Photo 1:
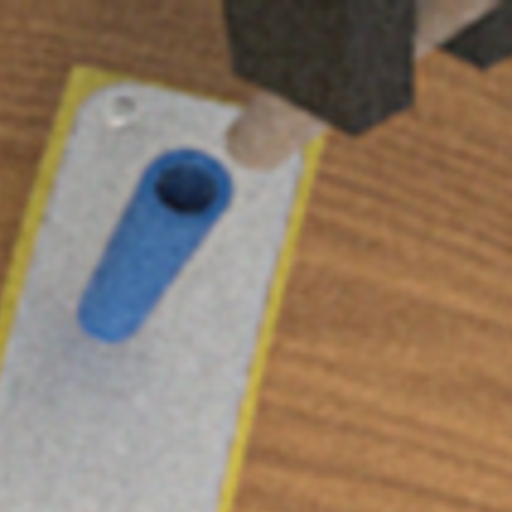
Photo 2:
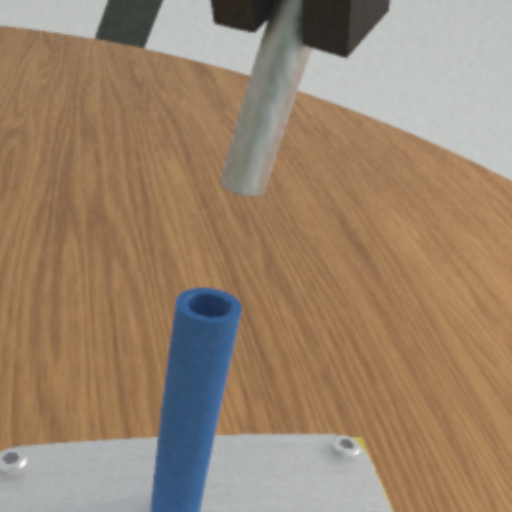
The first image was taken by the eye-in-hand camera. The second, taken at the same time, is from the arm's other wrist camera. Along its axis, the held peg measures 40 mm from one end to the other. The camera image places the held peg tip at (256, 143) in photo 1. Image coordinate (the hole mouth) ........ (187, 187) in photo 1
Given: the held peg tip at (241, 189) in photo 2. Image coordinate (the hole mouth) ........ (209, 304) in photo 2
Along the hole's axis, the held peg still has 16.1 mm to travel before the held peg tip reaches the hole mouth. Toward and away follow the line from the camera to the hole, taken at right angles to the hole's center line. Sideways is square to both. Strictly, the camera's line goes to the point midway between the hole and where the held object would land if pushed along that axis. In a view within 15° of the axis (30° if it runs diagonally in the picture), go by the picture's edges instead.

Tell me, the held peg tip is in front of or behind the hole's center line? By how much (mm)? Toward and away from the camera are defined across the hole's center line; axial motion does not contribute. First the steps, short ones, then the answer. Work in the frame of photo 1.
Photo 1: tip at (256, 143), hole at (187, 187)
Photo 2: tip at (241, 189), hole at (209, 304)
Let g be the gap along the axis, d the offset away from photo 1's camera, and s the offset to the right in photo 1
s ≈ 2.8 mm
In photo 1 it looks 6.0 mm out along the axis: 0.43 g + 0.9 d - 0.02 s = 6.0
In photo 2 it looks 15.2 mm out along the axis: 0.85 g + 0.01 d + 0.53 s = 15.2
Solving: g = 16.1 mm, d = -1.0 mm
Answer: in front, 1.0 mm

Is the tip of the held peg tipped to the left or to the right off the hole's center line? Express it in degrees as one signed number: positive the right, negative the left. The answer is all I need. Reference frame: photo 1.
-4

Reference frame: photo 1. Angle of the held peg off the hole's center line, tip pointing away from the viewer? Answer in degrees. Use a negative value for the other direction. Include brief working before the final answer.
Tip at (256, 143)
10 mm back along its center line: (300, 103)
If it were straight, that would be at (295, 93)
The difference has a component of 5.7 px toward the viewer
At about 11.07 px/mm, that's 5.7 / 11.07 = 0.5 mm
Its back end leans asin(0.5 / 10) = 3° that way, so its tip points away from the viewer
Answer: 3
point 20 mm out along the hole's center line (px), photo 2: (237, 167)
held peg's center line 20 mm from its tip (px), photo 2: (288, 39)
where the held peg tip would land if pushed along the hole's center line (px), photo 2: (218, 295)
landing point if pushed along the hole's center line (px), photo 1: (208, 209)

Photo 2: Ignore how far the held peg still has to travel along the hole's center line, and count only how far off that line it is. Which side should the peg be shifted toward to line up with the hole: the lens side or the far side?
the lens side

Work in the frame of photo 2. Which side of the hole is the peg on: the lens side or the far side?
the far side
